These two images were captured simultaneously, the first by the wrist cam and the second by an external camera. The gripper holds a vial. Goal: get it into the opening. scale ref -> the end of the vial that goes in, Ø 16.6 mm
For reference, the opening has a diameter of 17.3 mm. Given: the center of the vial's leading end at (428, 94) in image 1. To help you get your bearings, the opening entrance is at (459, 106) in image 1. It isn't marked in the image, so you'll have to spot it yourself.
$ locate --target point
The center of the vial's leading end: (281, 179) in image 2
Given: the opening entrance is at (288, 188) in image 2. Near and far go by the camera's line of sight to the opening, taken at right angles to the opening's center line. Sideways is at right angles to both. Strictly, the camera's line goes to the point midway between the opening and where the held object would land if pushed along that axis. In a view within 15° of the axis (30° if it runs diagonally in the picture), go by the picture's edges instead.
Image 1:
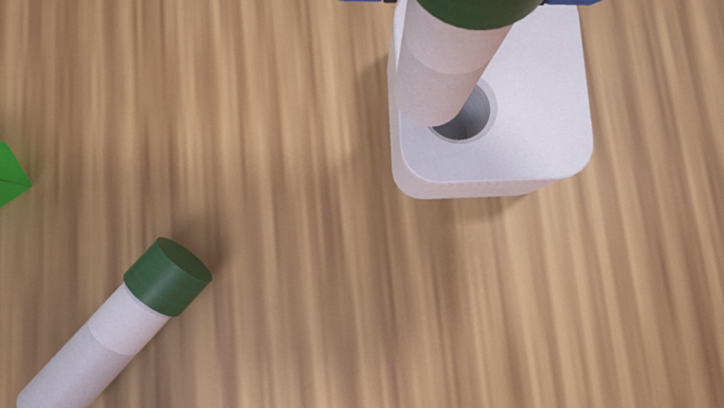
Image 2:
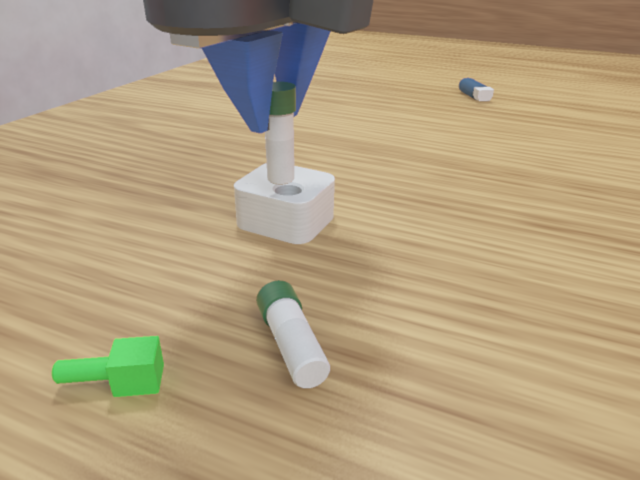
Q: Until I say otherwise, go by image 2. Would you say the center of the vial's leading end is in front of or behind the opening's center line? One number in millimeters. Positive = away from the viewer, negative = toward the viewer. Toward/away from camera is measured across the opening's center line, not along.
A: -8.6
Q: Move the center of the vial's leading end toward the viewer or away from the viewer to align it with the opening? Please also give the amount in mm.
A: 8.6 mm away
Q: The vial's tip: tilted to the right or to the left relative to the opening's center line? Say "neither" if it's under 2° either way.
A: neither
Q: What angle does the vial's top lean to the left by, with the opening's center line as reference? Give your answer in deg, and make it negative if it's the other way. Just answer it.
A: 1
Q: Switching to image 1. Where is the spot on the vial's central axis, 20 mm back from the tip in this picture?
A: (444, 50)
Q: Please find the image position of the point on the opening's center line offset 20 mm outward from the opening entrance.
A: (481, 71)
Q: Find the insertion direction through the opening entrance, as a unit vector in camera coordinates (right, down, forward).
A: [0.01, 0.13, 0.99]
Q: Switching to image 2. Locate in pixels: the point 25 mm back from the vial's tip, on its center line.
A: (279, 140)
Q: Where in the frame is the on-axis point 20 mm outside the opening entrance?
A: (287, 158)
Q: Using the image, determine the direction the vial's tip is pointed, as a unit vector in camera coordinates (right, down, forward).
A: [-0.01, 0.85, 0.52]
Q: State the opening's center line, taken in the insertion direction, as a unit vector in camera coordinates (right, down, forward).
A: [-0.02, 0.86, 0.51]
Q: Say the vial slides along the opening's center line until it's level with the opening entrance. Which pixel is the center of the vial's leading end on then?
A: (281, 194)
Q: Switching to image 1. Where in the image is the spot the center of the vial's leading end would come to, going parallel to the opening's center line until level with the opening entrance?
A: (422, 109)
